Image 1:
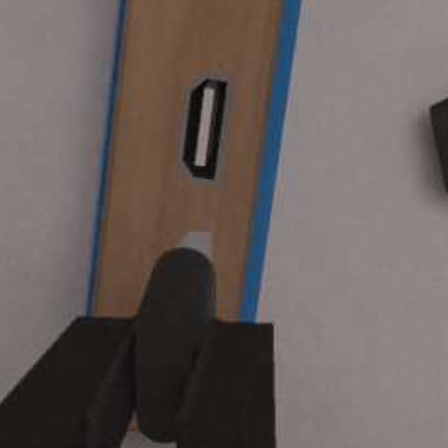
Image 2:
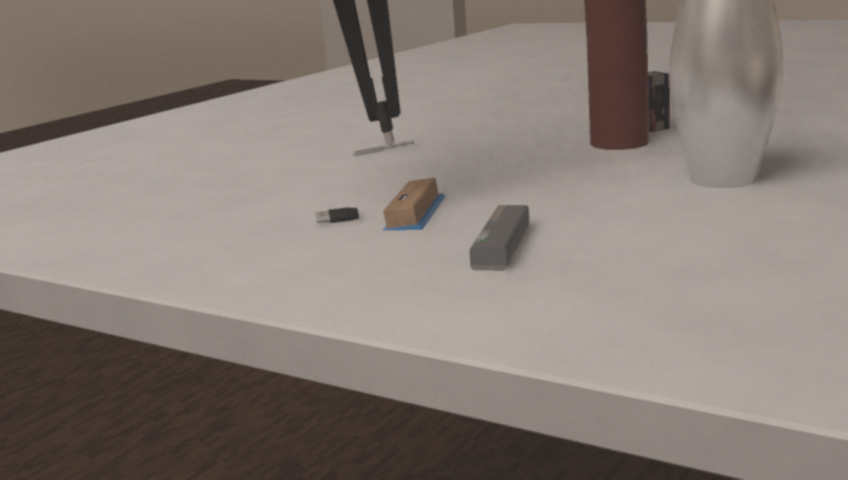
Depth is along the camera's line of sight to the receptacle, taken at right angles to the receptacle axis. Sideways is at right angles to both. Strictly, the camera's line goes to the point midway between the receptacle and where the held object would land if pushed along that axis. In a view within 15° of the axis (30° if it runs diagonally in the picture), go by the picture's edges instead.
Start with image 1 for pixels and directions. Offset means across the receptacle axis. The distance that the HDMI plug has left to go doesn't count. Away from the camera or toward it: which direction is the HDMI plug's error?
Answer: Away from the camera.

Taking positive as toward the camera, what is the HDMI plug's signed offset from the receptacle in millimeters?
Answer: -9.3 mm

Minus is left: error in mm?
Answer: 7.2 mm

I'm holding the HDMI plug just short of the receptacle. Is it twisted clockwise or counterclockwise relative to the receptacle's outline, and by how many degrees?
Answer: Counterclockwise, 7 degrees.

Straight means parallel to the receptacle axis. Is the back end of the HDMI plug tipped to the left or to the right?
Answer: right

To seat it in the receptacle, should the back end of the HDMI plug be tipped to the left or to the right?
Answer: left

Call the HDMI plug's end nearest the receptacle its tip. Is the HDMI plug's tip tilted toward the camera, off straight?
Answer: Yes.
